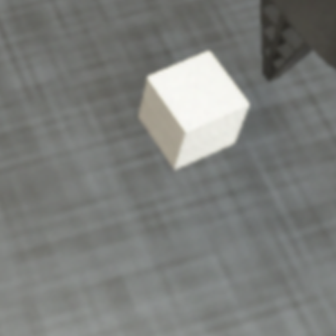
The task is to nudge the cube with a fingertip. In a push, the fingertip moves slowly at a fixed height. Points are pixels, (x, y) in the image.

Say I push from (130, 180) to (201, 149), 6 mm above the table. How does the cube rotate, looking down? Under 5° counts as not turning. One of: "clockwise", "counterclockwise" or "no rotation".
counterclockwise
